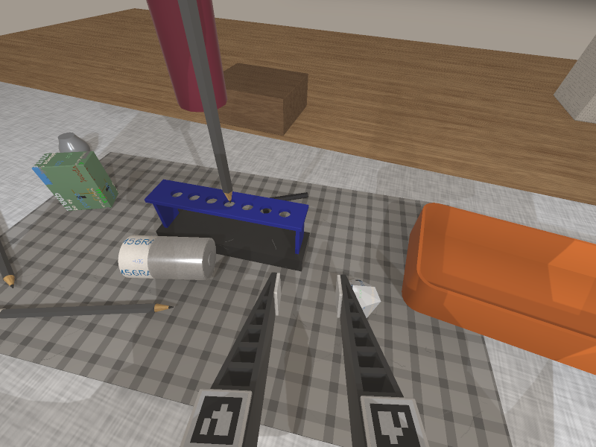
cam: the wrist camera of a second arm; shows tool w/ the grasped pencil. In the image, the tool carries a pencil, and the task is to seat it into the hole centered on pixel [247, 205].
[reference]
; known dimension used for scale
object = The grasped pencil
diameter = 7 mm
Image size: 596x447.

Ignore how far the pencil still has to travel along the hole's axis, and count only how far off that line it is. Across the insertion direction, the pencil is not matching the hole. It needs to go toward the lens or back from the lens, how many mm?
Back from the lens, 15.7 mm.
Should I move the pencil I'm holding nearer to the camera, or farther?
I should move it farther.
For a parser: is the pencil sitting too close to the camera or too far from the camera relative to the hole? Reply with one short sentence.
It is too close to the camera.
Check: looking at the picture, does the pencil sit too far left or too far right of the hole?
Too far left
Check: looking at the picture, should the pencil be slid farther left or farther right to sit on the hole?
Farther right
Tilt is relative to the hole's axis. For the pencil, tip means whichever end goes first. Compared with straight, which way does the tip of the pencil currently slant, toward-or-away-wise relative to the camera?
Away from the camera
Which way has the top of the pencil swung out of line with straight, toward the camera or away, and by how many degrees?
Toward the camera, 6°
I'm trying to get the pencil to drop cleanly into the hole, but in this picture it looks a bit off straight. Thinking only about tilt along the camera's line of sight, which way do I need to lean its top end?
Away from the camera
